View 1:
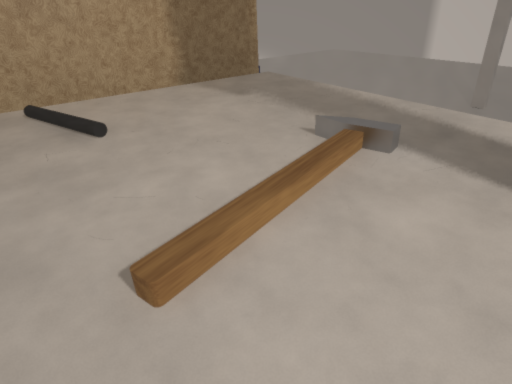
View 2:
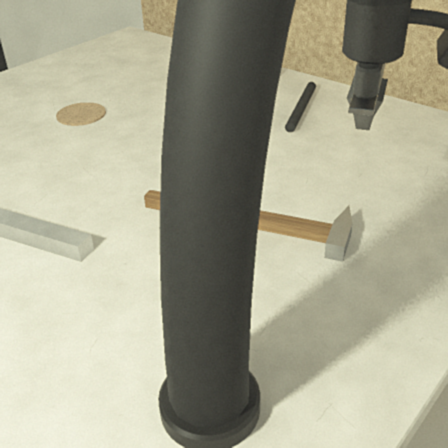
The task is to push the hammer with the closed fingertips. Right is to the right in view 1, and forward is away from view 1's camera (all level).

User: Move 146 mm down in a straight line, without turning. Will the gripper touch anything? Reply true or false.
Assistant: true
